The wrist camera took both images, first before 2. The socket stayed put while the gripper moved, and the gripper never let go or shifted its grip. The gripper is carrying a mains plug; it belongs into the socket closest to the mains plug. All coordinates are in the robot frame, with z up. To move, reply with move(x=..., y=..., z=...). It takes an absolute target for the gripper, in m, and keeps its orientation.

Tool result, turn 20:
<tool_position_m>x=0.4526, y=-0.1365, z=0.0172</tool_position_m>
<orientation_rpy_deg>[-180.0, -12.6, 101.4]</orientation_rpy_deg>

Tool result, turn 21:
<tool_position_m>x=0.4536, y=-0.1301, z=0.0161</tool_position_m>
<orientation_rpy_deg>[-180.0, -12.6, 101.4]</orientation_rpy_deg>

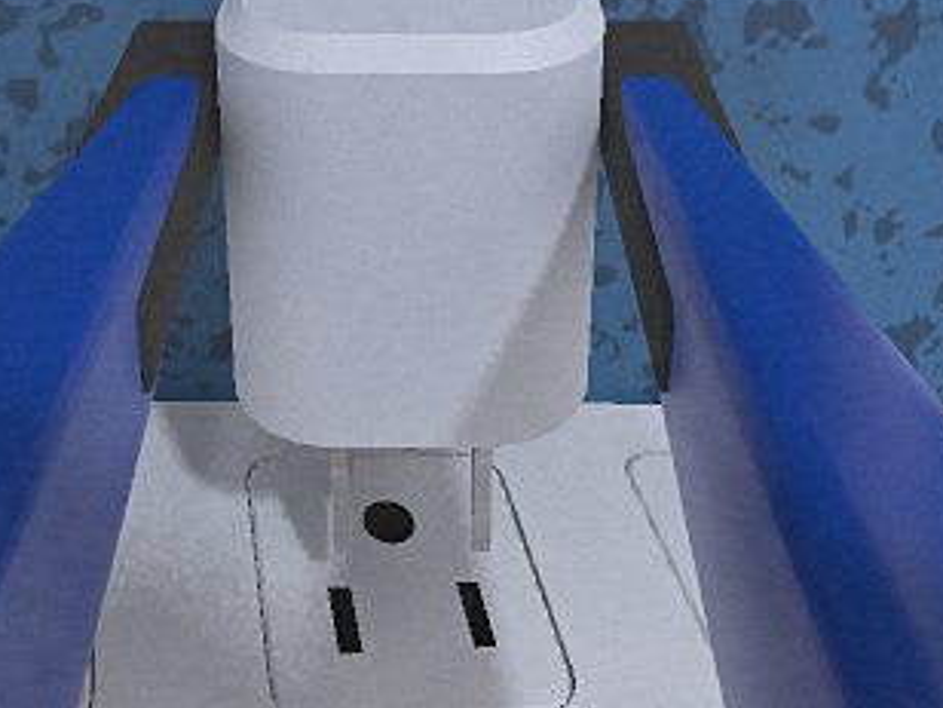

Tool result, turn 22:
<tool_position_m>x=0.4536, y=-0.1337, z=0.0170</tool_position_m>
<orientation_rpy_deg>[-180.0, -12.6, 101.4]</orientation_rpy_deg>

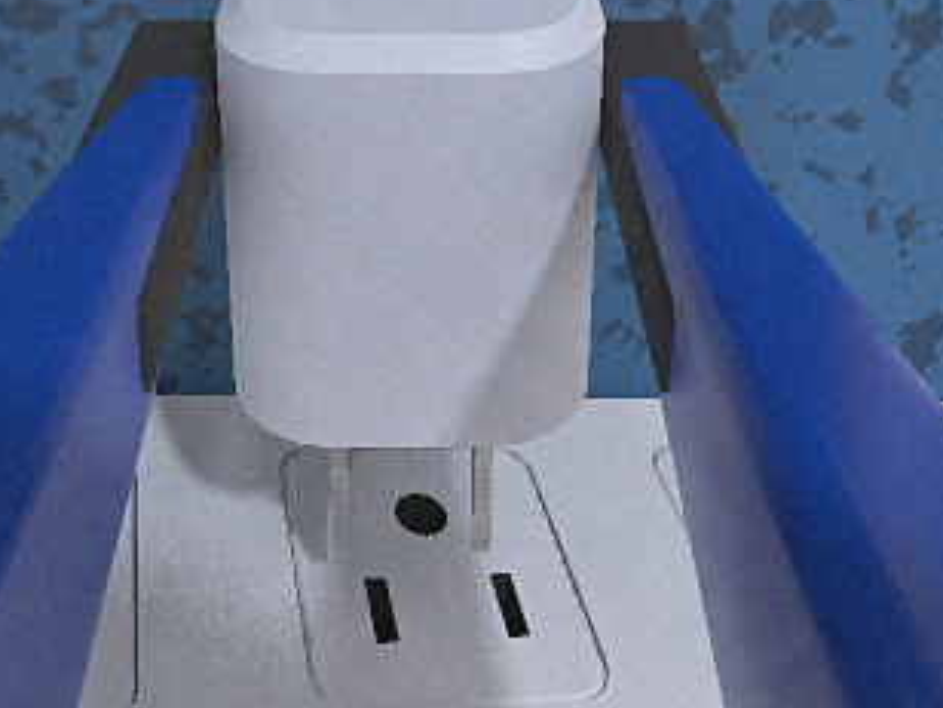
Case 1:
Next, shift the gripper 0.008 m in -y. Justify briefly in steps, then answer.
Now at x=0.4536, y=-0.1337, z=0.0170
Move by x=0.0000, y=-0.0080, z=0.0000
x: 0.4536 + 0.0000 = 0.4536
y: -0.1337 - 0.0080 = -0.1417
z: 0.0170 + 0.0000 = 0.0170
Answer: move(x=0.4536, y=-0.1417, z=0.0170)
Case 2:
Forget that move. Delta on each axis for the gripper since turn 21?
x=0.0000, y=-0.0036, z=0.0009
